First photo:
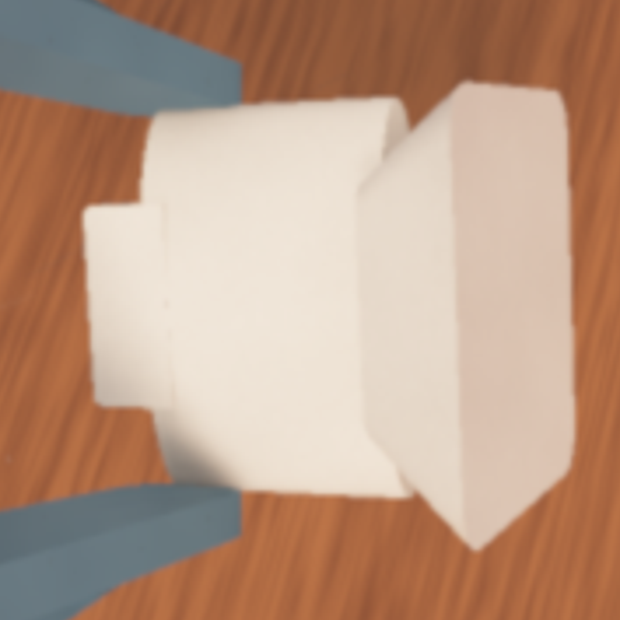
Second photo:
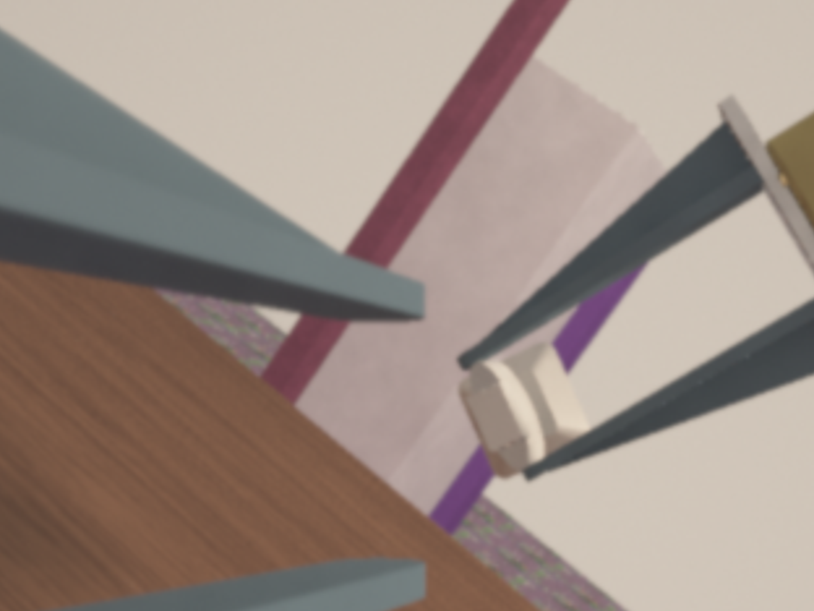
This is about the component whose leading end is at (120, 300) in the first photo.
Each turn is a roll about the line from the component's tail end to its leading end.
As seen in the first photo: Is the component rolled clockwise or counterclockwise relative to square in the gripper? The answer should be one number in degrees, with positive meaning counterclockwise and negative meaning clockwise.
6

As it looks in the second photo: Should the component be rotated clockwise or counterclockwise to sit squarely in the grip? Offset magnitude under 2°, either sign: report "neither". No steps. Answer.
Counterclockwise

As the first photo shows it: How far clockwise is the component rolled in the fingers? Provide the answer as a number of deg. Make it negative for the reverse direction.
-6
